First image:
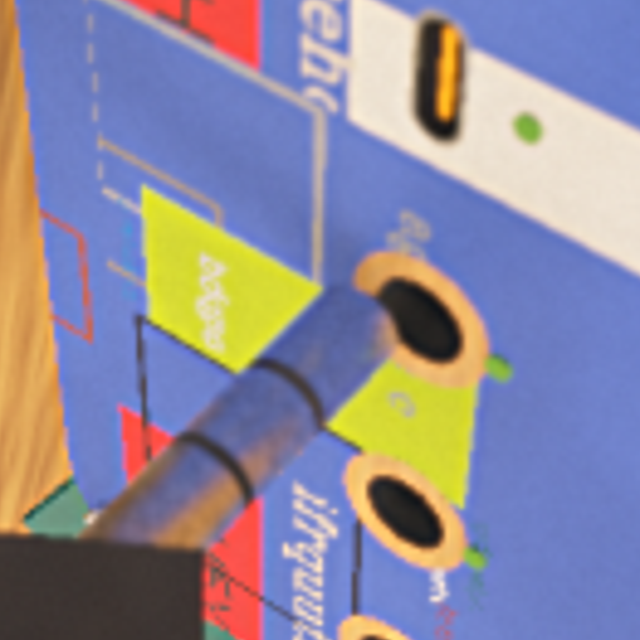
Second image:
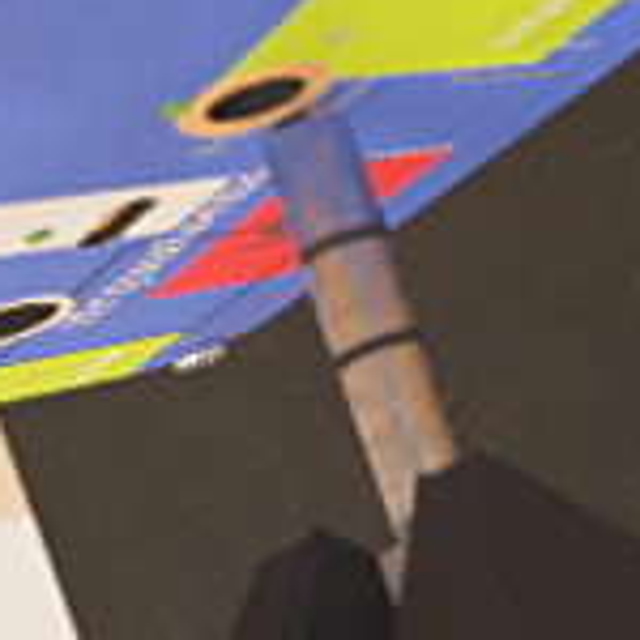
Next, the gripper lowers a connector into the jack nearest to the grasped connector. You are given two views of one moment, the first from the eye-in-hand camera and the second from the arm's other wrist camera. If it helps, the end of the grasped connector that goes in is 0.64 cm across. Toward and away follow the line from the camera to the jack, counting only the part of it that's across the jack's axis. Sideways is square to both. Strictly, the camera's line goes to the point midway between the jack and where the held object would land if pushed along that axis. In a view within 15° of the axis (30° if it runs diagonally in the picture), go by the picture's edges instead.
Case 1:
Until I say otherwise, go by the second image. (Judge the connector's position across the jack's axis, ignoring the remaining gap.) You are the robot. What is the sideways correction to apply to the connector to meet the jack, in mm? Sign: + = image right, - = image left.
-2.2 mm
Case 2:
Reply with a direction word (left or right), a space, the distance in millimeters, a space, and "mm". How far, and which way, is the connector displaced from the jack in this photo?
right 2.2 mm
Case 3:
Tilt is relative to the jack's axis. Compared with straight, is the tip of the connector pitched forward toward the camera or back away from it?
The tip is pitched back away from the camera.
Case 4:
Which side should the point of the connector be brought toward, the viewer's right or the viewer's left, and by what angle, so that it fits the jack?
The viewer's left, 2°
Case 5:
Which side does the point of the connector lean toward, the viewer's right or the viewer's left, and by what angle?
The viewer's right, 2°
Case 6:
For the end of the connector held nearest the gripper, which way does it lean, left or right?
left
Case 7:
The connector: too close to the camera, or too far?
Too far
